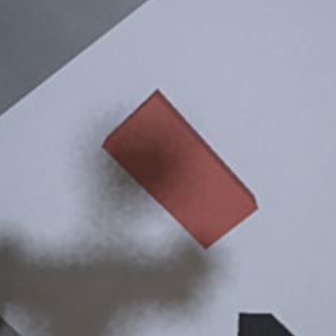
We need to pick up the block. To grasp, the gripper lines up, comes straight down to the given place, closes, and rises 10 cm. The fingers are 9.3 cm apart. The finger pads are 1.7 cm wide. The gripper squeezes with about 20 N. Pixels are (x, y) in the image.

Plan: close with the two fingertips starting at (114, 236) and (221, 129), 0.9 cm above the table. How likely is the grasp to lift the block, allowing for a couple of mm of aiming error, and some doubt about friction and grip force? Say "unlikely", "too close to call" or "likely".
likely
